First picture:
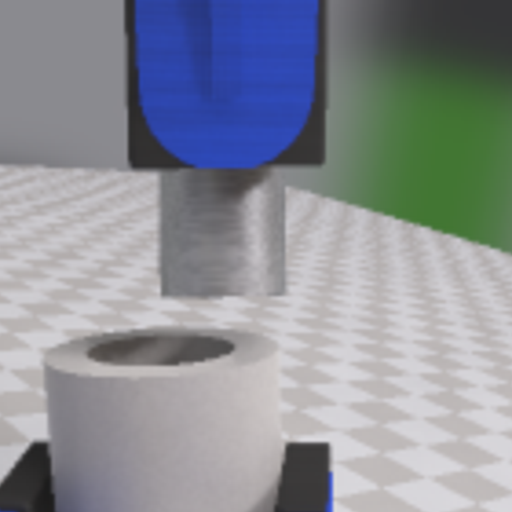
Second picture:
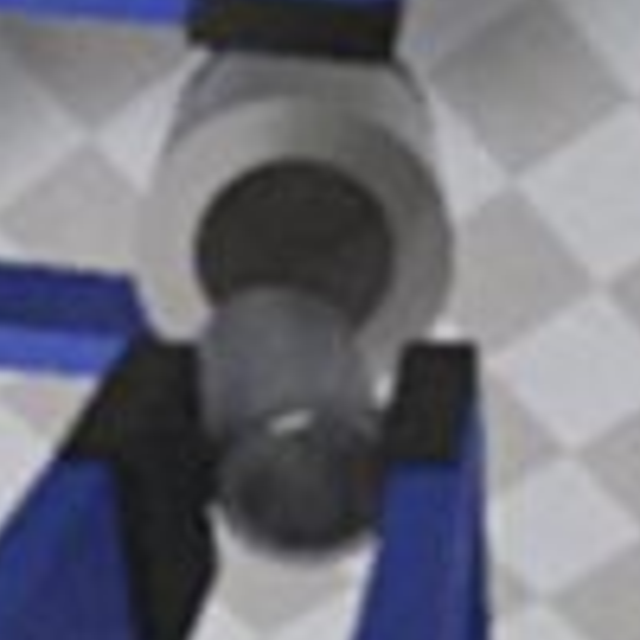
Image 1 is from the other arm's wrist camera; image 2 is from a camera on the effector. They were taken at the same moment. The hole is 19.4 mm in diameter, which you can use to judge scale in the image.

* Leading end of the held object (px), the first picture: (223, 296)
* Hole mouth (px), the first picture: (160, 349)
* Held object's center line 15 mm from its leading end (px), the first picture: (221, 176)
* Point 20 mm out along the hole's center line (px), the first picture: (155, 192)
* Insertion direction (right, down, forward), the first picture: [0.00, 0.97, 0.26]
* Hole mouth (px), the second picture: (294, 256)
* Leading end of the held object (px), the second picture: (272, 367)
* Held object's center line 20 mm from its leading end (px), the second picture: (304, 461)
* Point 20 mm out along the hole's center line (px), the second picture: (288, 336)
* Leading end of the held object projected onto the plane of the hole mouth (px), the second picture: (274, 339)
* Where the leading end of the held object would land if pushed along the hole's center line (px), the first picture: (225, 351)
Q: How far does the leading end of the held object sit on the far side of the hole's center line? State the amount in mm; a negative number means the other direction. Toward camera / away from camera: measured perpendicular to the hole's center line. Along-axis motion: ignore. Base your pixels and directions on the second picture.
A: 9
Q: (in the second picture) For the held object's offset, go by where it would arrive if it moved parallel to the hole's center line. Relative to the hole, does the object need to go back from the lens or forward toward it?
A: Forward toward the lens, 9 mm.
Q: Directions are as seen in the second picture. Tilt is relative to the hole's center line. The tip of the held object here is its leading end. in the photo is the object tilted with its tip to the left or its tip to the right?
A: left
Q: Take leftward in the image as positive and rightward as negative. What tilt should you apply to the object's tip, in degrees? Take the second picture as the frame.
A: -9.1°
